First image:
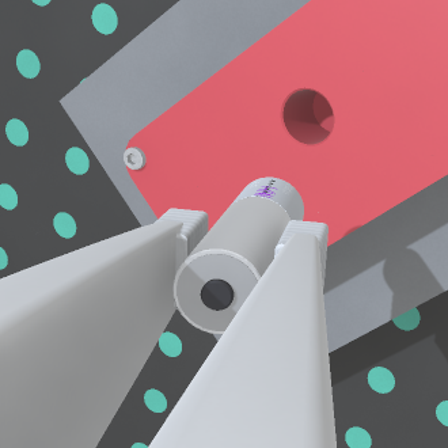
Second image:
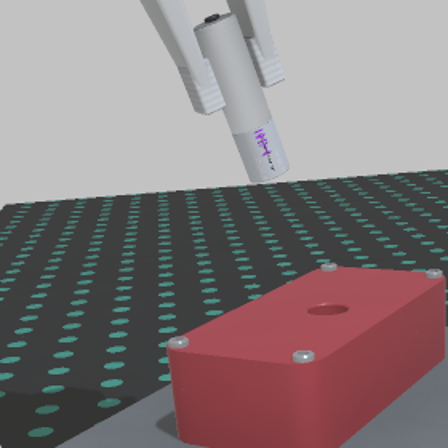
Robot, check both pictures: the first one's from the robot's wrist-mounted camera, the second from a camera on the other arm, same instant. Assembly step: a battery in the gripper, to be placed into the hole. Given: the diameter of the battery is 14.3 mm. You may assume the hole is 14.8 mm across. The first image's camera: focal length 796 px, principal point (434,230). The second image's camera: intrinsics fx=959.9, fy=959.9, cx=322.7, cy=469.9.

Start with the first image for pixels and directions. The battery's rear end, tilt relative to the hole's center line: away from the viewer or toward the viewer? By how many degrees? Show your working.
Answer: Tip at (271,209)
50 mm back along its center line: (218,293)
If it were straight, that would be at (123,286)
The difference has a component of 72.8 px toward the viewer
At about 5.19 px/mm, that's 72.8 / 5.19 = 14.0 mm
Its rear end leans asin(14.0 / 50) = 16° that way, so its tip points away from the viewer
Final answer: Toward, 16°
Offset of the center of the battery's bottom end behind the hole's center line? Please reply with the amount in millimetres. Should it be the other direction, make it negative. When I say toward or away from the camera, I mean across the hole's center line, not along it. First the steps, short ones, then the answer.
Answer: The first image: tip at (271,209), hole at (307,117)
The second image: tip at (270,174), hole at (327,309)
Let g be the gap along the axis, d the offset away from the first image's camera, and s the offset downward in the first image
s ≈ 16.7 mm
In the first image it looks 13.8 mm out along the axis: 0.45 g + 0.89 d - 0.08 s = 13.8
In the second image it looks 45.5 mm out along the axis: 0.96 g + 0.21 d + 0.16 s = 45.5
Solving: g = 46.0 mm, d = -6.2 mm
Final answer: -6.2
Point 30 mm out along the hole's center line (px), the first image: (252,135)
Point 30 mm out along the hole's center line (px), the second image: (323,222)
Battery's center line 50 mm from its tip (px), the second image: (212,20)
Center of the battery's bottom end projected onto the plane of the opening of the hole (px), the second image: (280,307)
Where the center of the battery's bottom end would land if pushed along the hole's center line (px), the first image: (350,167)
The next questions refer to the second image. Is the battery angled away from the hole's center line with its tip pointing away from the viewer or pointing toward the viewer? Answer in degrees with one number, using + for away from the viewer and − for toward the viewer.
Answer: 8
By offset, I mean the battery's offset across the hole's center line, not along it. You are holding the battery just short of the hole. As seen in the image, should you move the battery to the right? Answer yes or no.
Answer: Yes
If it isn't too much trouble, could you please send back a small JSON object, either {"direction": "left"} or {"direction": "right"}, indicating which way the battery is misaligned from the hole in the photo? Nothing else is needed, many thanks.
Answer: {"direction": "left"}
